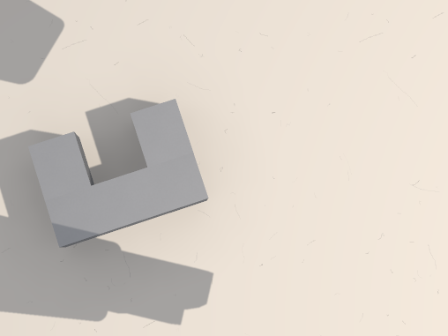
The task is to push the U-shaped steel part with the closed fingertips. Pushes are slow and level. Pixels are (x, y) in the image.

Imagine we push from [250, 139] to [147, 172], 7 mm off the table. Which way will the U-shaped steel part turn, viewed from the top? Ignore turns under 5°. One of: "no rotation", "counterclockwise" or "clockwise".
no rotation
